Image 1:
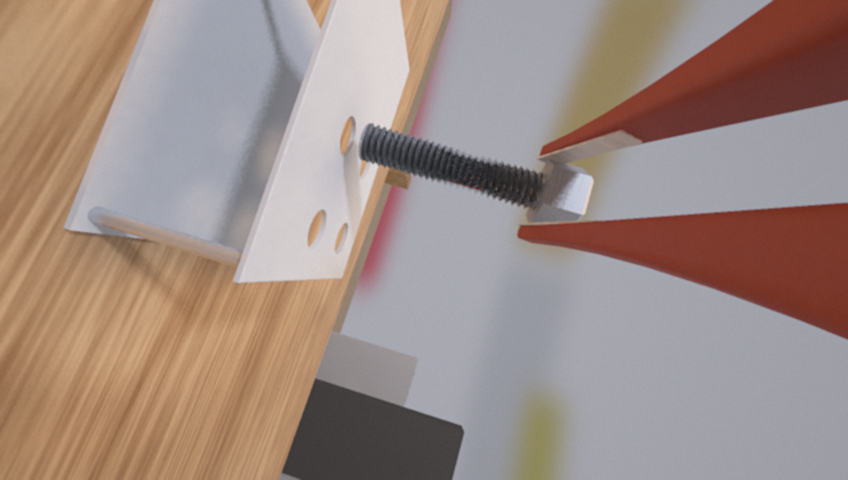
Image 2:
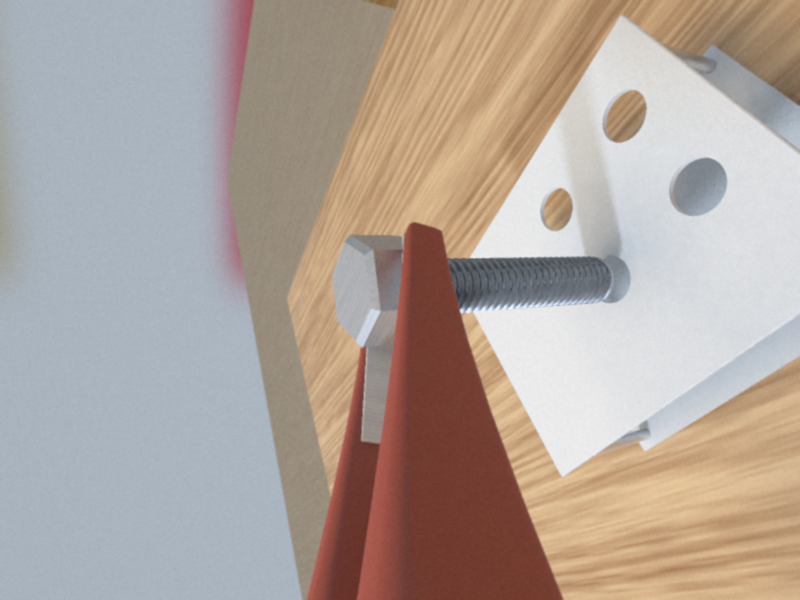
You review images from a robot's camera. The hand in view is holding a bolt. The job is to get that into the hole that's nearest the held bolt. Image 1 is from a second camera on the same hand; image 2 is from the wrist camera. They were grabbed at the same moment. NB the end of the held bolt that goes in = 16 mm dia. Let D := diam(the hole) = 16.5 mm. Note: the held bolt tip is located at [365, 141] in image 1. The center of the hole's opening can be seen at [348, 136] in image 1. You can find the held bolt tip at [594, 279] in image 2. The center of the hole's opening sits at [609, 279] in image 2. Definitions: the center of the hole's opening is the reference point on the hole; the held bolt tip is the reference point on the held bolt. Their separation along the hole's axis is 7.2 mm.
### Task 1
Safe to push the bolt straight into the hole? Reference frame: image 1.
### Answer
Yes. It's lined up and straight, so push it straight in.

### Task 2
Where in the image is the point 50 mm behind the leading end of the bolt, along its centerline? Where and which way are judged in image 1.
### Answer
[483, 176]

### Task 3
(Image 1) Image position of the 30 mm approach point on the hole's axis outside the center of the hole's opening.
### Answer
[418, 157]

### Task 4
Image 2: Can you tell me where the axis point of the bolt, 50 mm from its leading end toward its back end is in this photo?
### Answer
[473, 285]

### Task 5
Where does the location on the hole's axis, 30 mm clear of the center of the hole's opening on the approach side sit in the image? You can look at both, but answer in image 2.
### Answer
[544, 282]

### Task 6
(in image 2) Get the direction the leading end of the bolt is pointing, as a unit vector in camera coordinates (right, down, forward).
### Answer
[0.88, -0.05, 0.48]

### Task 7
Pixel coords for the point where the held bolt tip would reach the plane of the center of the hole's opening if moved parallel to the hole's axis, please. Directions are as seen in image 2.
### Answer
[609, 279]

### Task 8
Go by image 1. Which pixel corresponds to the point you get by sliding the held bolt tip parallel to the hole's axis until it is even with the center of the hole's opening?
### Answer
[348, 136]
